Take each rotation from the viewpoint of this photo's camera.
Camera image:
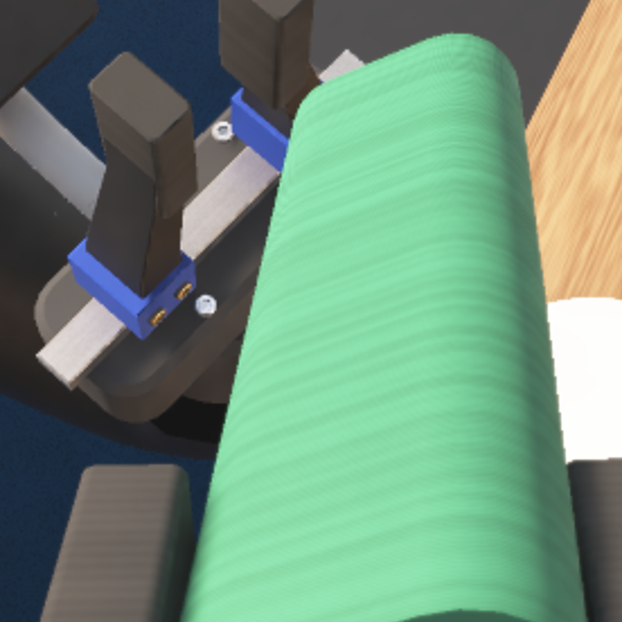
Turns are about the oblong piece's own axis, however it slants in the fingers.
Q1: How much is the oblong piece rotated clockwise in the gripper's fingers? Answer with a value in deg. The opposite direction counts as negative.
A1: -23
